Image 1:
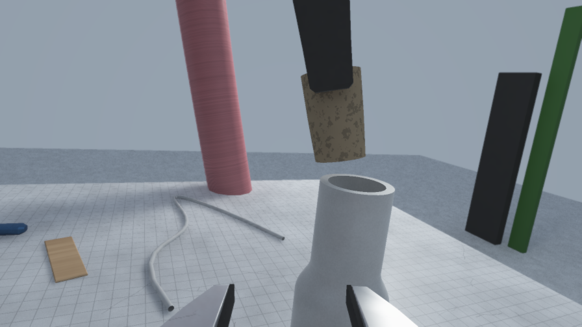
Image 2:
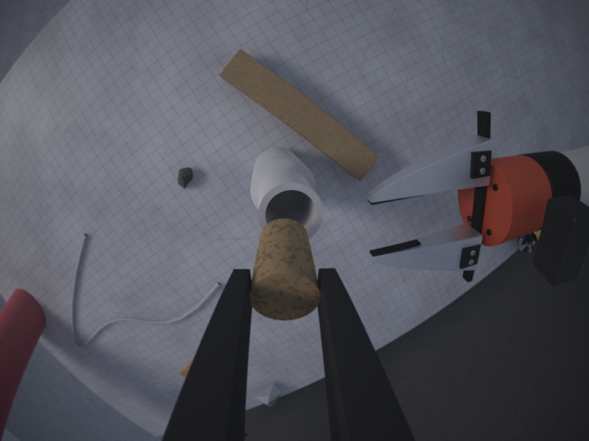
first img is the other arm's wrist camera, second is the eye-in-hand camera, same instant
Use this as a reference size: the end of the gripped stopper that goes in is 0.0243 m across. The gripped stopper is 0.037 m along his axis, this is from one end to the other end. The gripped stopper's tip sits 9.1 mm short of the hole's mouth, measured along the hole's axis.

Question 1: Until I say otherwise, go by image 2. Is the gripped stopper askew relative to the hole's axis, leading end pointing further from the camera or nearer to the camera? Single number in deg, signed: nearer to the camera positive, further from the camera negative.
+12.5
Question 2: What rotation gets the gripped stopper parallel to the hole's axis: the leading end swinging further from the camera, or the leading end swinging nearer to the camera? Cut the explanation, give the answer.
further
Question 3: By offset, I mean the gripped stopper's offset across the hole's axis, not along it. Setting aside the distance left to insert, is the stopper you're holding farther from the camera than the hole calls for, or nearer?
Farther
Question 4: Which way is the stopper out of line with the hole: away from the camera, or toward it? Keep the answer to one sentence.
It is out of line away from the camera.
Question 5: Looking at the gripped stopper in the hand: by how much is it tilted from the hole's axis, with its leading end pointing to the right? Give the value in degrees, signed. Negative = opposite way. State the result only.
+6.8
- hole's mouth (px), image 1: [356, 183]
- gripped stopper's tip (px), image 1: [340, 158]
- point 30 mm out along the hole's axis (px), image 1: [366, 113]
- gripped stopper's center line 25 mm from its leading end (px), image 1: [333, 101]
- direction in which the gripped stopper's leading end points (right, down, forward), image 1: [0.13, 0.99, 0.10]
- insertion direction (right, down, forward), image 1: [-0.10, 0.97, 0.20]
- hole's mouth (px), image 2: [291, 214]
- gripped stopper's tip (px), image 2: [284, 238]
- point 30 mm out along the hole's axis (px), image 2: [298, 238]
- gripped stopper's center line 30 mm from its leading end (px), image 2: [284, 284]
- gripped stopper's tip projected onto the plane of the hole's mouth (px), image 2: [282, 231]
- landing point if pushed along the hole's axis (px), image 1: [337, 178]
